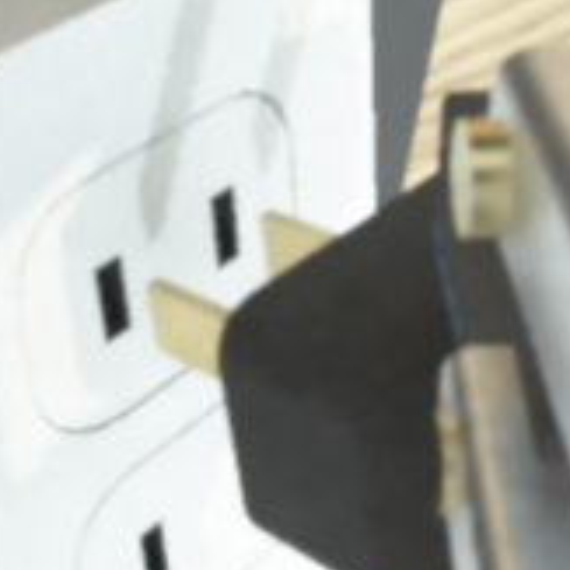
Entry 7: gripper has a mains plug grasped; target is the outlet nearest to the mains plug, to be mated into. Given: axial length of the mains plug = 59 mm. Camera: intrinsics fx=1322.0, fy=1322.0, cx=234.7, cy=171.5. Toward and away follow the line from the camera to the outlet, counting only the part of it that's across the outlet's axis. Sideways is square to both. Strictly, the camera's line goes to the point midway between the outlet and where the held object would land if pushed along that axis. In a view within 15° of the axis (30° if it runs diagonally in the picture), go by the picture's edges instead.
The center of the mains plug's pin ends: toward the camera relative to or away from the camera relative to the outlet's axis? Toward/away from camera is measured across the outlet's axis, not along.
Away

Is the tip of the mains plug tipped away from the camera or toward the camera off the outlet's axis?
Away

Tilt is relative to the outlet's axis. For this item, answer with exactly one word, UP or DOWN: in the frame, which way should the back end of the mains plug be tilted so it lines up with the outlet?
DOWN
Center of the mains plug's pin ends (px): [212, 276]
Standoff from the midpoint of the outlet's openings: 3 mm
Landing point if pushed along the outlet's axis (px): [184, 261]
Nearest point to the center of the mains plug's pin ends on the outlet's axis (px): [198, 278]
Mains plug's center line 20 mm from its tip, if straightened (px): [403, 383]
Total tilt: 7°
